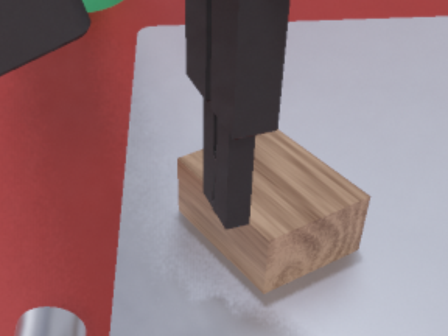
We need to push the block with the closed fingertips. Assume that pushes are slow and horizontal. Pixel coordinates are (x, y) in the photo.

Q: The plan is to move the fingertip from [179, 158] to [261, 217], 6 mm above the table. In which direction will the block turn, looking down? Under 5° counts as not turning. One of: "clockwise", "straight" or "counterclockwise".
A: straight
